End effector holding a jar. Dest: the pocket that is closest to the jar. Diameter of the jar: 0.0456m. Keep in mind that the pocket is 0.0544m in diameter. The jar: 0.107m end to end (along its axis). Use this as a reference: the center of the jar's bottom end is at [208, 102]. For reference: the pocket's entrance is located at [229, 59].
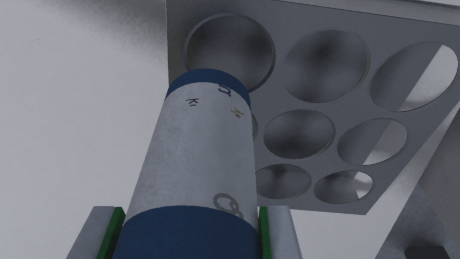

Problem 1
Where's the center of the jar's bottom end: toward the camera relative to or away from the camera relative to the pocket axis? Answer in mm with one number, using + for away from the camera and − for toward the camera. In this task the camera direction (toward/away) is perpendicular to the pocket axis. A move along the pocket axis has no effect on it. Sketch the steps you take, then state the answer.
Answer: Leading end at [208, 102], pocket at [229, 59]
Gap along the axis ≈ 35.6 mm
Pushed straight in, it lands at [213, 68]
Its miss has a component of 11.4 px away from the camera
Scale that way ≈ 1.38 px/mm
Offset = 11.4 / 1.38 = 8.3 mm
=> 8.3
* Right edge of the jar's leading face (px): [246, 106]
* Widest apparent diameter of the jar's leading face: 76 px
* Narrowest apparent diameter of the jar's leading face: 60 px
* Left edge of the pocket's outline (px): [186, 54]
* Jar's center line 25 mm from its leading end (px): [204, 134]
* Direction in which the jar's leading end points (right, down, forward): [0.00, -0.64, 0.77]
